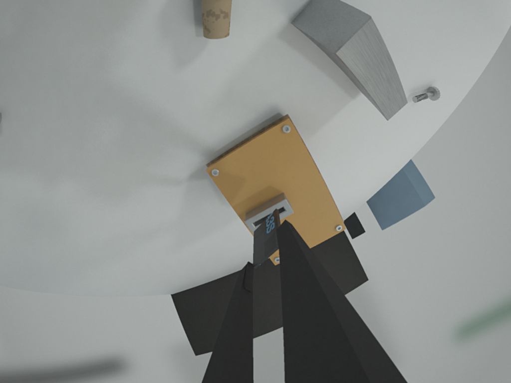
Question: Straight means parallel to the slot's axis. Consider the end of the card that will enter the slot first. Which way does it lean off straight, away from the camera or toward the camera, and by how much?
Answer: Toward the camera, 9°

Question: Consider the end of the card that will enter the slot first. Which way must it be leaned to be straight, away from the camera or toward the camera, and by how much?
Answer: Away from the camera, 9°

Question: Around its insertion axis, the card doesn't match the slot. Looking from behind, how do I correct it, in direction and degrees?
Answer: Clockwise by 22°

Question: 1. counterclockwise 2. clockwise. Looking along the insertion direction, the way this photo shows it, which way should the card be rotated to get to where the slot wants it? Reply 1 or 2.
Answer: 2

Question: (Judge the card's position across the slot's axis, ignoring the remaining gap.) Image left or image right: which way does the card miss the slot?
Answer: Image left

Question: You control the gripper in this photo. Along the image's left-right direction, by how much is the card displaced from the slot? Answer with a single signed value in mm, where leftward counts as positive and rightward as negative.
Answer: +2.3 mm

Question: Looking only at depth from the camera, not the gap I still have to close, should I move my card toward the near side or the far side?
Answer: Toward the far side.

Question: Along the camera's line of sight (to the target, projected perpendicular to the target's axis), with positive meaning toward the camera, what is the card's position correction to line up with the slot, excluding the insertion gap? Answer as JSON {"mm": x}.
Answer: {"mm": -3.9}

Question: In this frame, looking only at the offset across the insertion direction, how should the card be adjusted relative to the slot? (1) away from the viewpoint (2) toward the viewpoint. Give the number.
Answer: 1
